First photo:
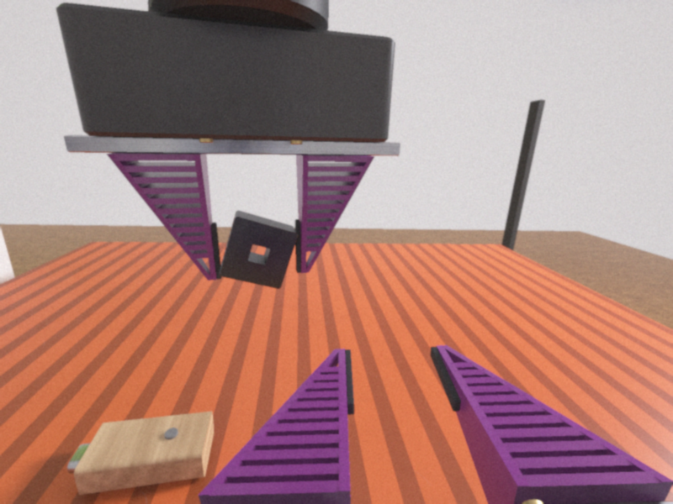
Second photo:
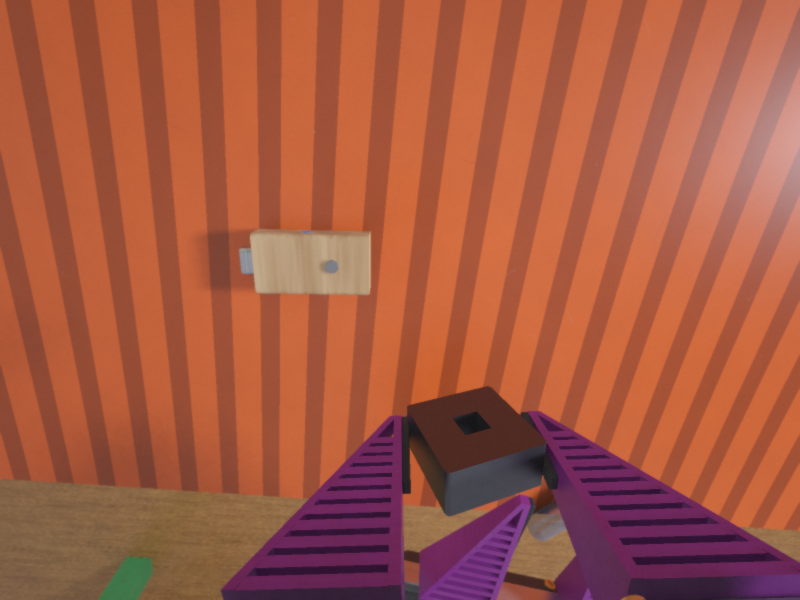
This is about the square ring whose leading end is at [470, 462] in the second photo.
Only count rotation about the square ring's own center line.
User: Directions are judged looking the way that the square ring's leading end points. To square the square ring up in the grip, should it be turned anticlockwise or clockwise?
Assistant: Clockwise
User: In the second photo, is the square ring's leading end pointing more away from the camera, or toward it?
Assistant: Away
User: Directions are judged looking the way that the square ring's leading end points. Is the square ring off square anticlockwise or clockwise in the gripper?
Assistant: Anticlockwise
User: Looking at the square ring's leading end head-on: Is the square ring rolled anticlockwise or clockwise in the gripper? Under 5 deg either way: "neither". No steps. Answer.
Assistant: Clockwise
